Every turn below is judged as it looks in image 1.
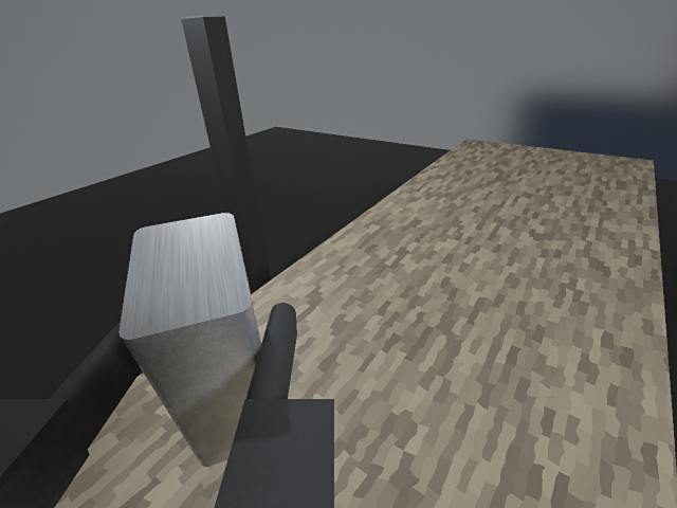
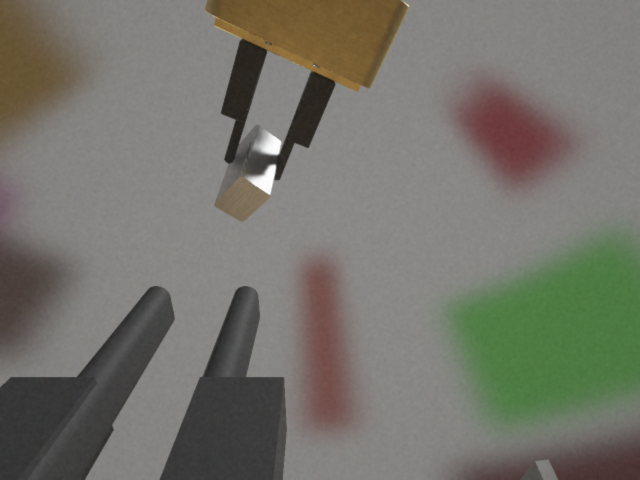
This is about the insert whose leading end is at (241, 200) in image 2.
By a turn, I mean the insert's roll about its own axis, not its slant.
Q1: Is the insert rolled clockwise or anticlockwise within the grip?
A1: anticlockwise

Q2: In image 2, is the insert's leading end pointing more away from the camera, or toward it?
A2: toward

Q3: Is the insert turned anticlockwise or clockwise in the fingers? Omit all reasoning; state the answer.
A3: anticlockwise
